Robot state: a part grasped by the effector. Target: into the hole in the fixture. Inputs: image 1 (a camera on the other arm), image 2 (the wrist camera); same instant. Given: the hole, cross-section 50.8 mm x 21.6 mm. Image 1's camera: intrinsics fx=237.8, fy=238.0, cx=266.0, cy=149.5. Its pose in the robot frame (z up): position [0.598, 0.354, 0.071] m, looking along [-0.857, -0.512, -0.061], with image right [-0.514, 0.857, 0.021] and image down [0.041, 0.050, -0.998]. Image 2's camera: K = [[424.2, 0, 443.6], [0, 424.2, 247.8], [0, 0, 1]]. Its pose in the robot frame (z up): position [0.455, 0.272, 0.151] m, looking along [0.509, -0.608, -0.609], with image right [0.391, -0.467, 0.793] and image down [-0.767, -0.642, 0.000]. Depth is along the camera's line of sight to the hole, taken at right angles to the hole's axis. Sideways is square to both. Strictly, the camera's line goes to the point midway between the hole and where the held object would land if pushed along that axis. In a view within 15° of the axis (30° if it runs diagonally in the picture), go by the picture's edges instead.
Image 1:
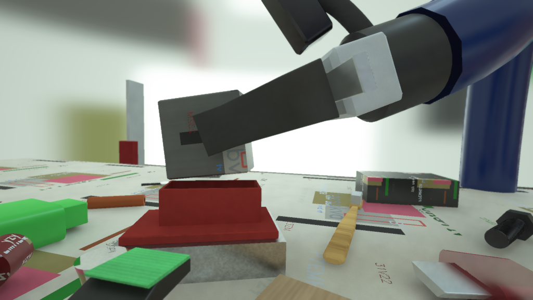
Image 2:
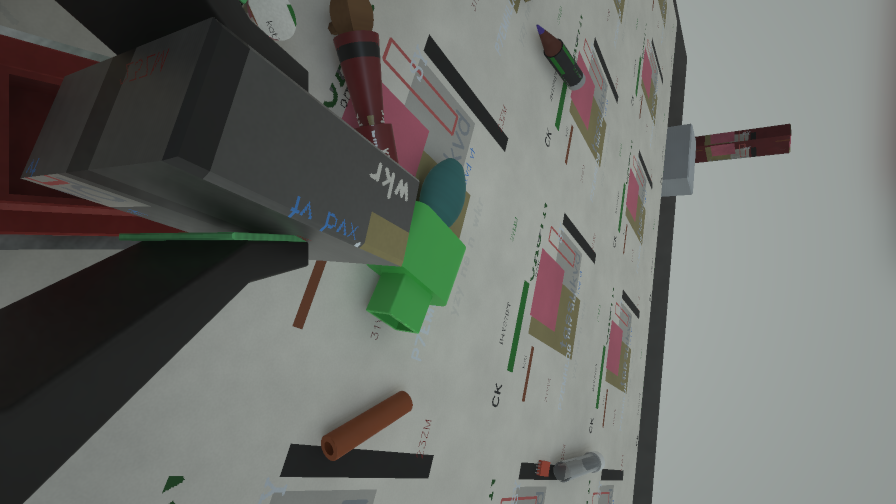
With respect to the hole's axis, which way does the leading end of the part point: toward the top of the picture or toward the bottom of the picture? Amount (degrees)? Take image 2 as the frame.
Up, 5.0 degrees
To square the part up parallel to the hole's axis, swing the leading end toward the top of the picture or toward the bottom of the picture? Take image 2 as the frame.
Down
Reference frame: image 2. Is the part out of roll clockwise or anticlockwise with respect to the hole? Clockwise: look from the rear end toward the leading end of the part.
Clockwise
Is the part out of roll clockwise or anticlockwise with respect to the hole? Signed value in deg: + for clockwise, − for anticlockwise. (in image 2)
16.6
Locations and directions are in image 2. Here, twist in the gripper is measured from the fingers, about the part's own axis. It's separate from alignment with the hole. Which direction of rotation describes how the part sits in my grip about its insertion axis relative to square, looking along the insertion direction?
Clockwise
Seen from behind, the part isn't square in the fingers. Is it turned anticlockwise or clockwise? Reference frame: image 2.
clockwise
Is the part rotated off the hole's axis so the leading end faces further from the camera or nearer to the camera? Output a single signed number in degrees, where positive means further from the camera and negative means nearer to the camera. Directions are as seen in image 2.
-5.6
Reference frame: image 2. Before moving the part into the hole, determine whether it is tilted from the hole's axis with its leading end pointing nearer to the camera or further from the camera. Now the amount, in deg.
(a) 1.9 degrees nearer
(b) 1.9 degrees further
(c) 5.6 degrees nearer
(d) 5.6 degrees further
c
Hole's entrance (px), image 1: (213, 184)
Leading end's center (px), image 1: (212, 174)
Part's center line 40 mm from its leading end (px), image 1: (205, 108)
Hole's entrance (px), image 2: (167, 157)
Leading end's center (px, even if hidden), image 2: (180, 183)
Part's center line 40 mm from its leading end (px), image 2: (306, 175)
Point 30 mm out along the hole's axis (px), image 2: (232, 136)
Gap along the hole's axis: 5 mm
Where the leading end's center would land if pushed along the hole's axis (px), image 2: (171, 185)
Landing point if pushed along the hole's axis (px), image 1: (212, 181)
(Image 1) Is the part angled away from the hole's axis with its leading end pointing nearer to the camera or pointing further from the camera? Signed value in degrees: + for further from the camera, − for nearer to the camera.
-2.7
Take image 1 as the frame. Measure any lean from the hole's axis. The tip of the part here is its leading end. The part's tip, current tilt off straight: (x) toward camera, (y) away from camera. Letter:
x
